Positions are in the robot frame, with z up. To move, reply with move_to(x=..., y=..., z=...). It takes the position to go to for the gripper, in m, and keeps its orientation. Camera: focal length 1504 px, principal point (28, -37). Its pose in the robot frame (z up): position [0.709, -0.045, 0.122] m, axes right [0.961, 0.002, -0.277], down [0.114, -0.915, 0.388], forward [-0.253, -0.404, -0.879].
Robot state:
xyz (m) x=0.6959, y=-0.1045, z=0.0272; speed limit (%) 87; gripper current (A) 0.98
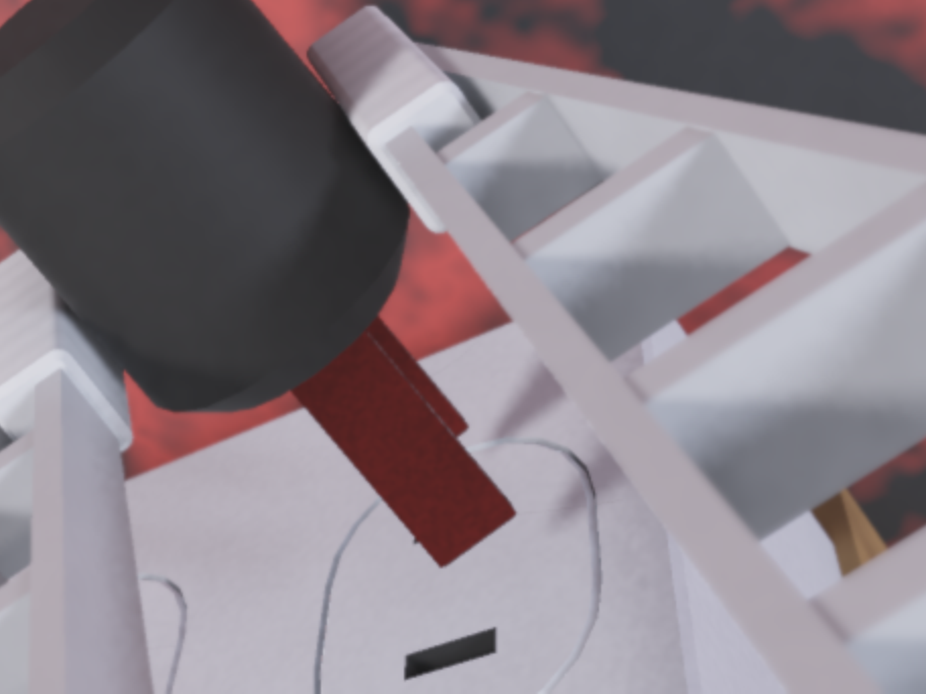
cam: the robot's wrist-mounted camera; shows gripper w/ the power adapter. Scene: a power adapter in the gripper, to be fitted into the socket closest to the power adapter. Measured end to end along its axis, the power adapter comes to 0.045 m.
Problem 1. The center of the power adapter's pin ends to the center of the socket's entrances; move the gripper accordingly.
move_to(x=0.6964, y=-0.1108, z=0.0294)
